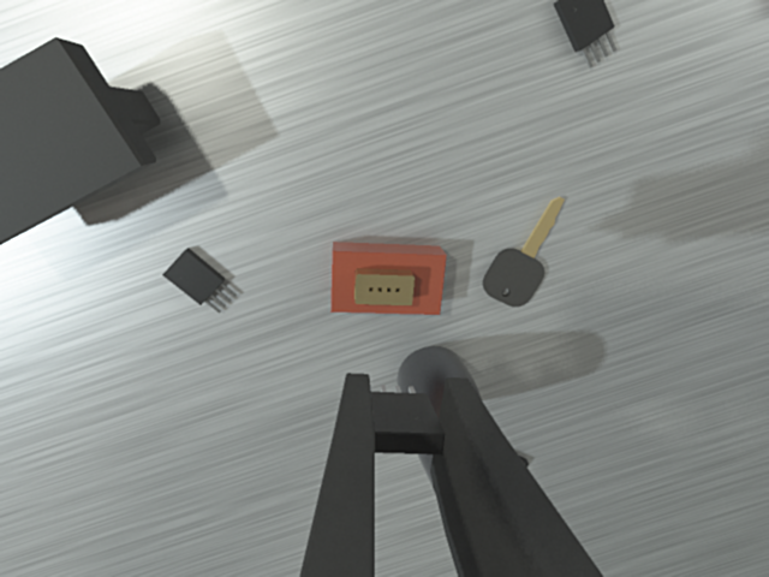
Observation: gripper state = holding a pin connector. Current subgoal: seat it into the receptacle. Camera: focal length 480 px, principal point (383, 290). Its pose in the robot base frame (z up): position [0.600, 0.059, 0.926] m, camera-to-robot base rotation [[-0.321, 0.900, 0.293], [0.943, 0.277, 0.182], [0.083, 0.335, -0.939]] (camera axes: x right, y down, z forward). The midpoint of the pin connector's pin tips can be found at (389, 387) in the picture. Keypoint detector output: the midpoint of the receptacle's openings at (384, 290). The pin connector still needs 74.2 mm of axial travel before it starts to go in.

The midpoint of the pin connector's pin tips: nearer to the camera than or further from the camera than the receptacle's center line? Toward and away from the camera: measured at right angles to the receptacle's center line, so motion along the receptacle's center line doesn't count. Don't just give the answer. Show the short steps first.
Tip at (389, 387), receptacle at (384, 290)
Gap along the axis ≈ 74.2 mm
Pushed straight in, it lands at (371, 288)
Its miss has a component of 4.7 px nearer to the camera
Scale that way ≈ 2.39 px/mm
Offset = 4.7 / 2.39 = 2.0 mm
Answer: nearer
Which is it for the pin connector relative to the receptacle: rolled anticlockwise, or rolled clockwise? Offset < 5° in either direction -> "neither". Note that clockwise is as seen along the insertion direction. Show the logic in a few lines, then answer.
Across its tip, its midline runs from (366, 386) to (412, 388)
Matched to the receptacle, that would run from (366, 387) to (412, 387)
So it's rolled about 2° clockwise
Answer: neither
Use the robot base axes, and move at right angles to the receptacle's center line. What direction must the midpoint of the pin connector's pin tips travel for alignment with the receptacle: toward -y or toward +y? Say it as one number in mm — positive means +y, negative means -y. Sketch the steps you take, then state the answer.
Move to the right ≈ 4.7 mm, along [-0.50, 0.86, 0.00]
Move further from the camera ≈ 2.0 mm, along [0.86, 0.50, 0.00]
y: 4.7 × 0.86 + 2.0 × 0.5 = 5.0 mm
Answer: 5.0
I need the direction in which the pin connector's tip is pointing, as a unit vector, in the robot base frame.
[0.15, 0.04, -0.99]
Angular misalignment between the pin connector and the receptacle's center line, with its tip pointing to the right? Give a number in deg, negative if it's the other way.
-2
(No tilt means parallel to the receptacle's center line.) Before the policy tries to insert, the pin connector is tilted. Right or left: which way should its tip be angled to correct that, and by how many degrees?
Right, 2 degrees
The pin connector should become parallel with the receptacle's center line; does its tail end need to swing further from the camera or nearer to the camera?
further
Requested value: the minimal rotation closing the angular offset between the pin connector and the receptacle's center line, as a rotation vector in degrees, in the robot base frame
[-2, 8, 0]
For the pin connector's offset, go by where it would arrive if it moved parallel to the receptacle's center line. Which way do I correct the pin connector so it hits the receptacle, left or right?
right
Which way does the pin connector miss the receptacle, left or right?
left
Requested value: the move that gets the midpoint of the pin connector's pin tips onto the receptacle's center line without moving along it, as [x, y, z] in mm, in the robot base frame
[-0.7, 5.1, 0.0]
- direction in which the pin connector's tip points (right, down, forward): [-0.09, -0.19, 0.98]
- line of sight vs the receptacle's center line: 20°
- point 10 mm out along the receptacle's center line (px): (386, 299)
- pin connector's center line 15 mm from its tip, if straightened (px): (396, 423)
